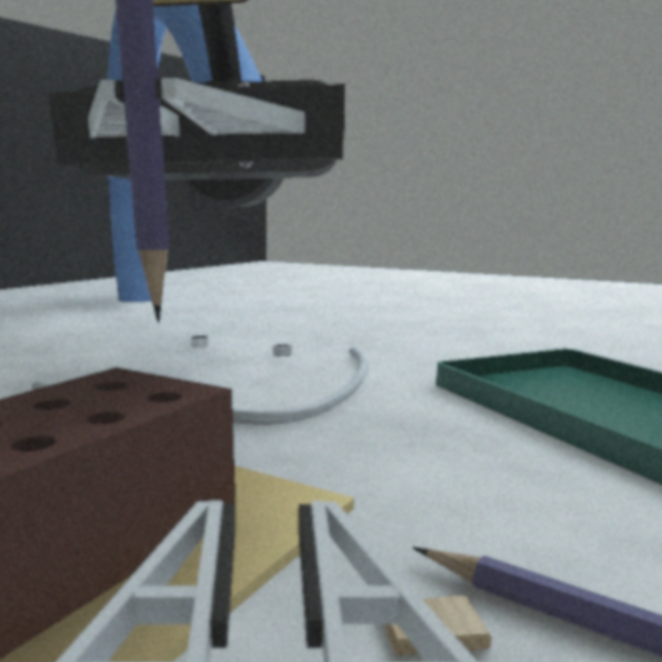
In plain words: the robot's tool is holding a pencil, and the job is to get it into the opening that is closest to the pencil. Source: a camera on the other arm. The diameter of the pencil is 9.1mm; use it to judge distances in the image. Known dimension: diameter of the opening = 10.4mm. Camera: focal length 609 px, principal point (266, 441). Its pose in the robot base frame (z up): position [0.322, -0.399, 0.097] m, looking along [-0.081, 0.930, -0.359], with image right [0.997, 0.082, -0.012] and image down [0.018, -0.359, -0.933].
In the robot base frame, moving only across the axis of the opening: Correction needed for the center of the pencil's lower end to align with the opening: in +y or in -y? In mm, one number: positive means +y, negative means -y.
+0.2
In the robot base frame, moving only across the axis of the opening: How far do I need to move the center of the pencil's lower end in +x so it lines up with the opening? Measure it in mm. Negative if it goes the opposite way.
-0.1
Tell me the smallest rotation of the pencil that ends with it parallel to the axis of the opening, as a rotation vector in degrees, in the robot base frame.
[0, 0, 0]
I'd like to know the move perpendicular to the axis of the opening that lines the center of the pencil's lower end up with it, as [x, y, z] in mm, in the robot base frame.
[-0.1, 0.2, 0.0]
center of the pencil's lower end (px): (158, 322)
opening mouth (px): (164, 397)
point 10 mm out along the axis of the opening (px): (161, 364)
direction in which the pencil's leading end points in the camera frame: [0.01, 0.93, 0.36]
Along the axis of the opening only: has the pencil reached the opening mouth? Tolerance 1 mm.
no
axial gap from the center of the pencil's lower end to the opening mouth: 22.0 mm
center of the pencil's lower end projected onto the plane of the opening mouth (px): (164, 397)
